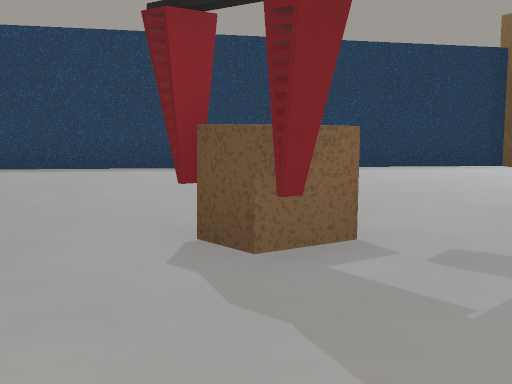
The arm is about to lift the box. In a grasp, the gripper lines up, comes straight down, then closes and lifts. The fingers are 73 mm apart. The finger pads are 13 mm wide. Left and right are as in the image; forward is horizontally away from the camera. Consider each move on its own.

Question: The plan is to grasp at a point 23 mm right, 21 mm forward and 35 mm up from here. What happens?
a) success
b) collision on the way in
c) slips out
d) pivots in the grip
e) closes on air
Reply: e

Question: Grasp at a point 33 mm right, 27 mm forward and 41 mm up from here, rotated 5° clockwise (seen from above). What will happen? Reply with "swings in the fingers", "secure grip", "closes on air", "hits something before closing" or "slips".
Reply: closes on air

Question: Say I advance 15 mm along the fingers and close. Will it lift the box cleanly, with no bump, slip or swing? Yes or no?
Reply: Yes

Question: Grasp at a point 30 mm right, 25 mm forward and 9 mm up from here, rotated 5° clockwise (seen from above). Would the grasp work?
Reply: Yes

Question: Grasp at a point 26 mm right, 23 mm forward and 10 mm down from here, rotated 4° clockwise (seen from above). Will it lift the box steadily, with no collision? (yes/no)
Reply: yes

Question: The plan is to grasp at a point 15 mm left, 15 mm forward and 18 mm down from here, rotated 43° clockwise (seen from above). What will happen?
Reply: It slips out as the fingers close.
